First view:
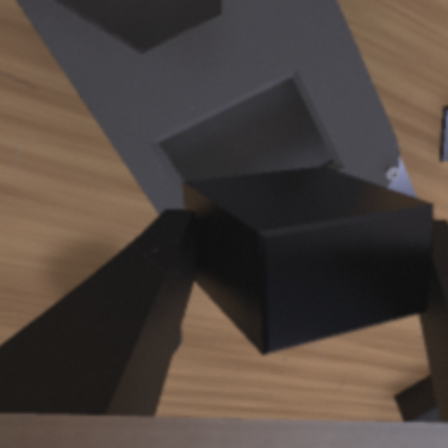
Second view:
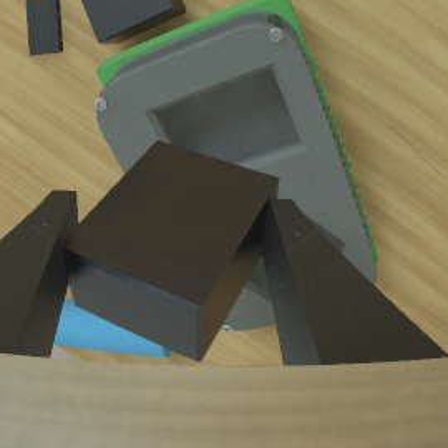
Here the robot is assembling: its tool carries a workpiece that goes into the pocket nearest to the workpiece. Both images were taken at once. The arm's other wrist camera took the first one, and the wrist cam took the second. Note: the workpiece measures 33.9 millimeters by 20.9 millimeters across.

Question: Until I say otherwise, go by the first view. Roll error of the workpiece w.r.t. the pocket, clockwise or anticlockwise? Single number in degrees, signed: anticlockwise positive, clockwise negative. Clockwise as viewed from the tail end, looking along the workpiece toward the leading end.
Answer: -27.4

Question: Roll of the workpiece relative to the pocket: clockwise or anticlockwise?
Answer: clockwise

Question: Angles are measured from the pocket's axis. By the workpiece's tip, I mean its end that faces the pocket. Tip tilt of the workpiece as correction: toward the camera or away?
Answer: As correction, the tip should be tilted 8.8° toward the camera.

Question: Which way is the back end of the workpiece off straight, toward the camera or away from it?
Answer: Toward the camera, by 8.8°.

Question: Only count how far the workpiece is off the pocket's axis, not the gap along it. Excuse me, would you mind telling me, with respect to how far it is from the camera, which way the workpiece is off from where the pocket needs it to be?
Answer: Too far from the camera

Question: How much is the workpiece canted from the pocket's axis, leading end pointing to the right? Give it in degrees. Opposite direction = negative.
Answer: -20.6
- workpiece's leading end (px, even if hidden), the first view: [257, 217]
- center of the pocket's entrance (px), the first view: [249, 155]
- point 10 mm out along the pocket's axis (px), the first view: [250, 167]
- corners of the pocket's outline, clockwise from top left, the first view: [157, 144], [292, 78], [335, 164], [209, 226]
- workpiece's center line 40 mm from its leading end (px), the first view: [344, 270]
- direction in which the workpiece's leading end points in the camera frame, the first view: [-0.49, -0.20, 0.85]
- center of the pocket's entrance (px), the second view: [227, 130]
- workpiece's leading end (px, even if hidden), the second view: [216, 187]
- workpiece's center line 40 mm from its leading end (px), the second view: [137, 296]
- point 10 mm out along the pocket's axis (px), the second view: [225, 144]
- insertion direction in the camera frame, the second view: [0.11, -0.50, 0.86]
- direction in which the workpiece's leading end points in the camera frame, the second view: [0.45, -0.57, 0.69]
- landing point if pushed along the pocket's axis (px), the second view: [226, 126]
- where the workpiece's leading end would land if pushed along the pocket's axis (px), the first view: [251, 159]

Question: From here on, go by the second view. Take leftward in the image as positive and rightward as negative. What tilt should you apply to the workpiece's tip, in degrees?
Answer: 19.1°
